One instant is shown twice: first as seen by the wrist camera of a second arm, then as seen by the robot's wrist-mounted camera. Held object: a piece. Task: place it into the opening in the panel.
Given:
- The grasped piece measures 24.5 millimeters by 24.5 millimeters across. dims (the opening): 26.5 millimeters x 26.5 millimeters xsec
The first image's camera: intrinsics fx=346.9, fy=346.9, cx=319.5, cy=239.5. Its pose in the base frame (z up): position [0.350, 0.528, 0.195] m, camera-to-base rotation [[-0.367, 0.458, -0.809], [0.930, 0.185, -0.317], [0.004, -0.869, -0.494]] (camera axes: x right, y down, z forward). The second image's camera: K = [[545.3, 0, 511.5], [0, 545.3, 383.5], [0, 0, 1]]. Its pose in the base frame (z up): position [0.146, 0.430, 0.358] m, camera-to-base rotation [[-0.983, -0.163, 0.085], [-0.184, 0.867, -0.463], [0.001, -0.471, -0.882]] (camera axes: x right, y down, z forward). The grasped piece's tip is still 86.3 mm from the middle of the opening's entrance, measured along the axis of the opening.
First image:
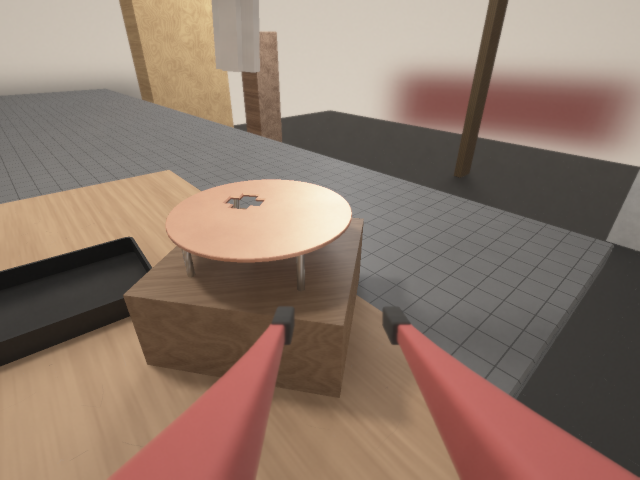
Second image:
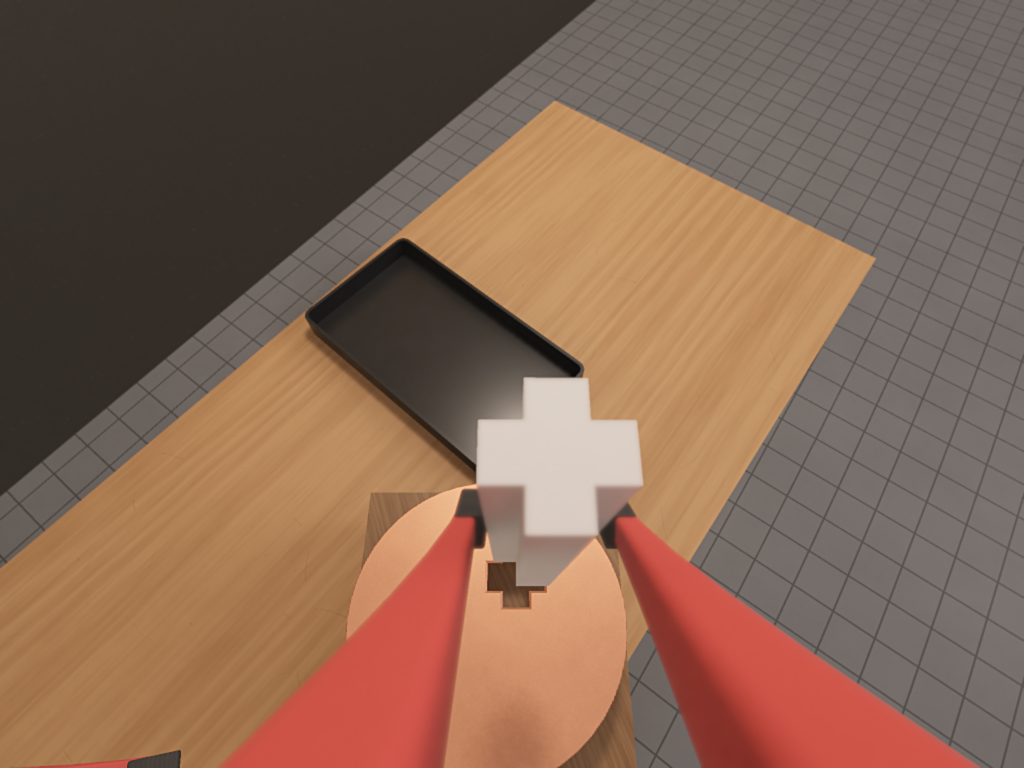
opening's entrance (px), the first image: (244, 200)
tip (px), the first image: (238, 70)
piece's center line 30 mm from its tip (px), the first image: (235, 12)
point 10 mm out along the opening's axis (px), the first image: (243, 188)
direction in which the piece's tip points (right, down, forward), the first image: [-0.07, 0.86, 0.50]
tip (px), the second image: (531, 545)
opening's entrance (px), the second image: (515, 576)
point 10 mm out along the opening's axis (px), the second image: (515, 572)
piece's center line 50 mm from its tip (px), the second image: (540, 515)
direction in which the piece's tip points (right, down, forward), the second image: [-0.01, 0.41, 0.91]
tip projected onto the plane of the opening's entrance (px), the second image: (525, 584)
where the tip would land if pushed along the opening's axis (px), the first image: (251, 198)

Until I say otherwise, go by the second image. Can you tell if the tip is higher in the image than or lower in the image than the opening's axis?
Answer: lower

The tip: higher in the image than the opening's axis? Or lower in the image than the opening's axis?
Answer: lower

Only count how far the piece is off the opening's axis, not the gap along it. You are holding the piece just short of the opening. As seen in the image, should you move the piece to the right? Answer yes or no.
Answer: No

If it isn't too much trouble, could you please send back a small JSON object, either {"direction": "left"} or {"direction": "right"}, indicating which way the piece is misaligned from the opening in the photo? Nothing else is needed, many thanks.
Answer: {"direction": "right"}

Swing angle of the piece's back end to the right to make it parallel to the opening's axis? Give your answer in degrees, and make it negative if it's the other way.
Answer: 0

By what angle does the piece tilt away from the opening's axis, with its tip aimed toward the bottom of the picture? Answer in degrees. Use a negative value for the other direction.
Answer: -4
